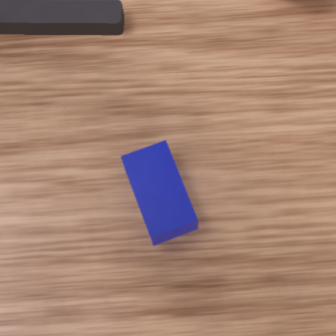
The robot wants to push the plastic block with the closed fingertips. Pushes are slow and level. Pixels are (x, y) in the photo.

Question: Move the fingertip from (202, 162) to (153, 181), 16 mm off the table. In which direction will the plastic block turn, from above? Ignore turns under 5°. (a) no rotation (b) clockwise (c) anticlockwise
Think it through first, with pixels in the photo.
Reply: In the photo, it goes mostly left.
The center of mass is at (159, 192).
The push's line passes above the center of mass.
Pushing left, above the center of mass, turns it counterclockwise.
Answer: c
